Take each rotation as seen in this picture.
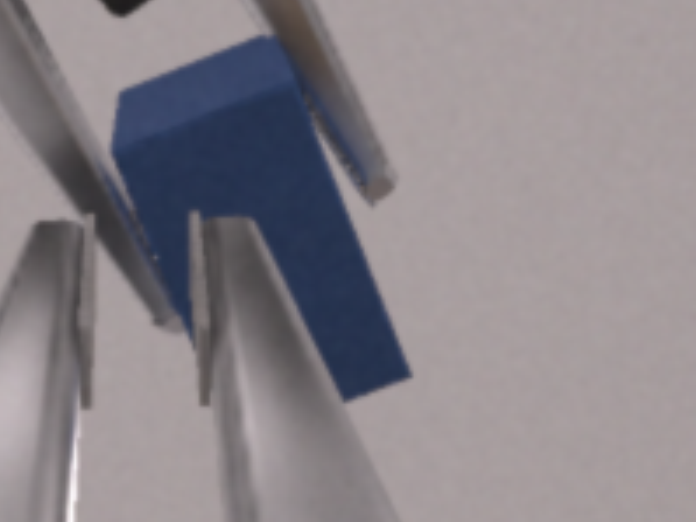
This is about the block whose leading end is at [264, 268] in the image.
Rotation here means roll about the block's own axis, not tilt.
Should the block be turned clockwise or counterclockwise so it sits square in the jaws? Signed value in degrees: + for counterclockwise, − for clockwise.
13

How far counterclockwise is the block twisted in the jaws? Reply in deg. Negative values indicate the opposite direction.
-13
